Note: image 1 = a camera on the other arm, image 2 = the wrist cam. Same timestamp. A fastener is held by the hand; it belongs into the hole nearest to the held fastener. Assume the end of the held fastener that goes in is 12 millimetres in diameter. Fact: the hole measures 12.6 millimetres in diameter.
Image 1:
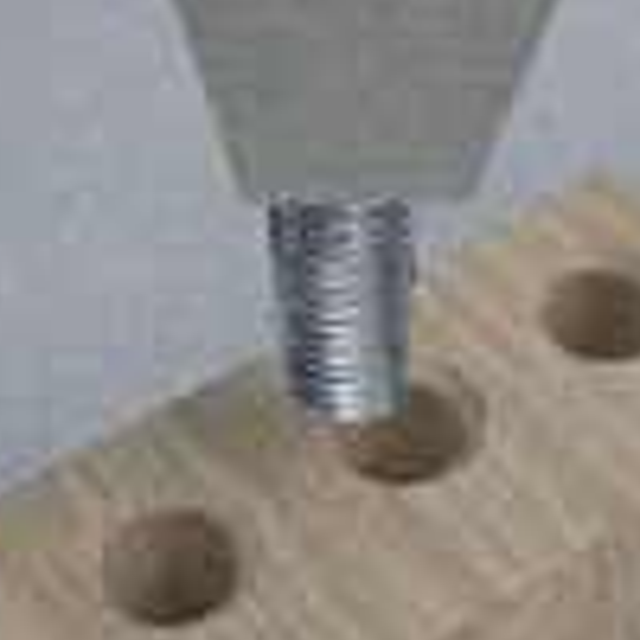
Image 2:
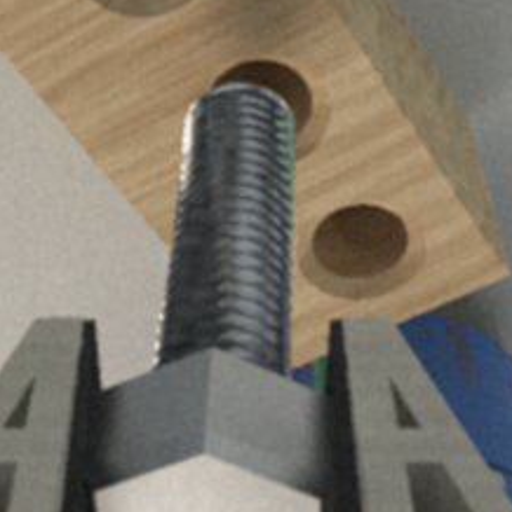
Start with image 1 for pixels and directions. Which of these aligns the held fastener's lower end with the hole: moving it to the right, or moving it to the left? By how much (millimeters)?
right, 5 mm
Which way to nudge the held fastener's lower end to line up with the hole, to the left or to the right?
right
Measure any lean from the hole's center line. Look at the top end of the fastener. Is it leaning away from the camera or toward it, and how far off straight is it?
Toward the camera, 3 degrees
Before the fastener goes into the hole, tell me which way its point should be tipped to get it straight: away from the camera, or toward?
Toward
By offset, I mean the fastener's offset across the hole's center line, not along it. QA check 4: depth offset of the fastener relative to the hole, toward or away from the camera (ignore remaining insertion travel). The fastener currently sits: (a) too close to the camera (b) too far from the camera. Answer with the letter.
a
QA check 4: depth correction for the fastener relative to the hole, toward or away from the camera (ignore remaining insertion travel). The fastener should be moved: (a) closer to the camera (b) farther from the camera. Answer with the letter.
b
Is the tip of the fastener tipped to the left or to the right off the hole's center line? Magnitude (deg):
left, 2 degrees
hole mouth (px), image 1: [399, 419]
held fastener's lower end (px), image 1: [343, 373]
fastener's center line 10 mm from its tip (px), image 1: [343, 300]
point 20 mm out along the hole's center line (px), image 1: [397, 268]
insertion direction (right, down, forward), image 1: [-0.05, 0.62, 0.79]
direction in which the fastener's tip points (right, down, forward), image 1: [-0.08, 0.57, 0.82]
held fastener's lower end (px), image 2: [241, 125]
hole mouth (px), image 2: [260, 114]
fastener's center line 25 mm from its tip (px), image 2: [229, 282]
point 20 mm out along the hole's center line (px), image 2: [265, 220]
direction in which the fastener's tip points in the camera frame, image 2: [0.06, -0.61, 0.79]
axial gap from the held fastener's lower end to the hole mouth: 10 mm
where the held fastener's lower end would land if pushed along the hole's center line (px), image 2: [240, 77]
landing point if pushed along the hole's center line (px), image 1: [346, 442]
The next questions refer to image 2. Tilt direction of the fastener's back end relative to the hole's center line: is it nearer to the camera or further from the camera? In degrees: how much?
further, 1 degree
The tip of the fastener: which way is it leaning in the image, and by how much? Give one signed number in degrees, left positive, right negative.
-3°
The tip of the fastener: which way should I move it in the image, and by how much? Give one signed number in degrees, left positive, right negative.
3°
